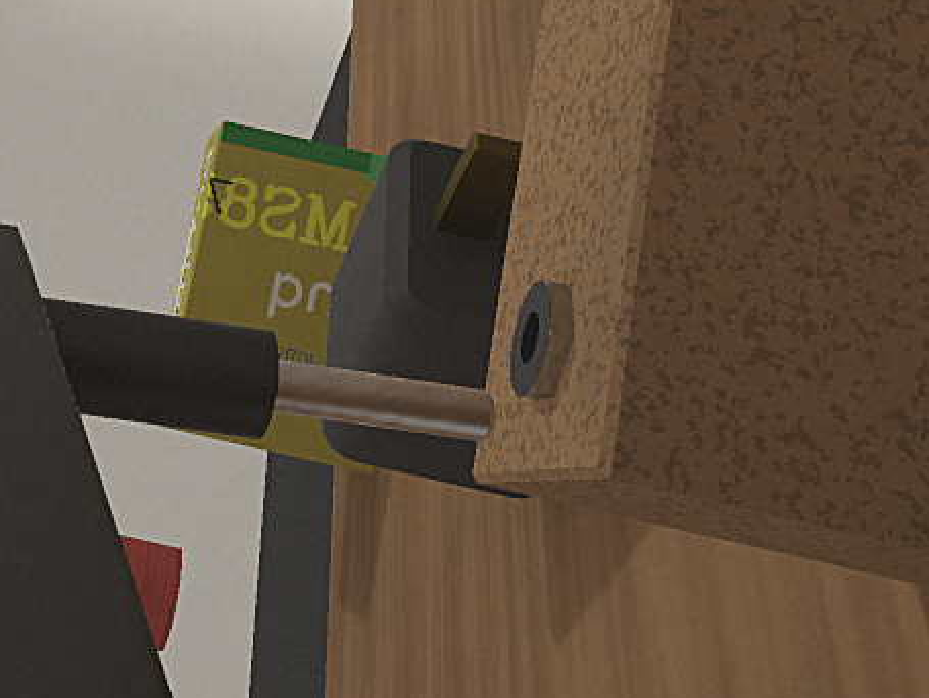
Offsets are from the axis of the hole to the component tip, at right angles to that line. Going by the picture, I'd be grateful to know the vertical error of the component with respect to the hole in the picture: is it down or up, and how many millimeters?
Down, 6.9 mm
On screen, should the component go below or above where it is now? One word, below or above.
above
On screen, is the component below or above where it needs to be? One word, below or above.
below
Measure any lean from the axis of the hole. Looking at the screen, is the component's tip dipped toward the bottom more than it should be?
No
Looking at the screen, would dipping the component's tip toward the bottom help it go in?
Yes
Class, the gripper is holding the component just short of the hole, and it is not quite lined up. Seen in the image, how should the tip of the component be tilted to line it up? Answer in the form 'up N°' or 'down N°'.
down 4°
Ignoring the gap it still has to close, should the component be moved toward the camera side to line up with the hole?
No
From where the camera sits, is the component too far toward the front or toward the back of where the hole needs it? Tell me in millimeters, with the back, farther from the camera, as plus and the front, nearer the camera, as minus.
-11.5 mm
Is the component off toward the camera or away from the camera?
toward the camera
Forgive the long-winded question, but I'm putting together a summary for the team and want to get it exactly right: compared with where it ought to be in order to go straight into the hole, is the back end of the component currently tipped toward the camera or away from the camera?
Toward
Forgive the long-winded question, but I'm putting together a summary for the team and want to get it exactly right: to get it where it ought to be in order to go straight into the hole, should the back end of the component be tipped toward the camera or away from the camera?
Away
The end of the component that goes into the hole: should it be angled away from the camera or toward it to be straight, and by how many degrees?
Toward the camera, 6°
